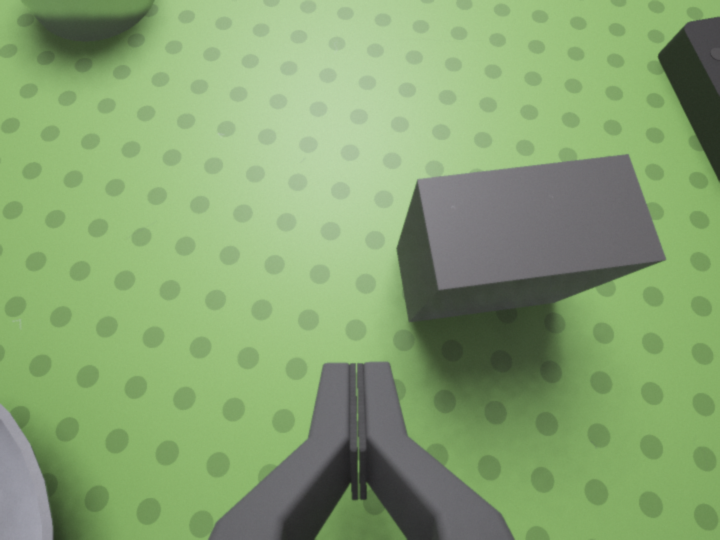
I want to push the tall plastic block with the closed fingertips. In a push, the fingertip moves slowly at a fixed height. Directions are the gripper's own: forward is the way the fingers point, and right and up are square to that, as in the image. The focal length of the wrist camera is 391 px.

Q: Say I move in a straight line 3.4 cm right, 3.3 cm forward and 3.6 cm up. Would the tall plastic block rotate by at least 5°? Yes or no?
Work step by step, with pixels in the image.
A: The push goes from (356, 385) to (455, 231).
In the image, it goes mostly up.
The center of mass is at (499, 252). Projected to the push's height, it's at (509, 244).
The push's line passes left of the center of mass.
Pushing up, left of the center of mass, turns it clockwise.
Answer: Yes

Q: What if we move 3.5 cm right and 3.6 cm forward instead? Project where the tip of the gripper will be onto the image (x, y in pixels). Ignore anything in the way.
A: (445, 317)

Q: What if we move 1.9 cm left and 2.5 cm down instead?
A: (300, 443)
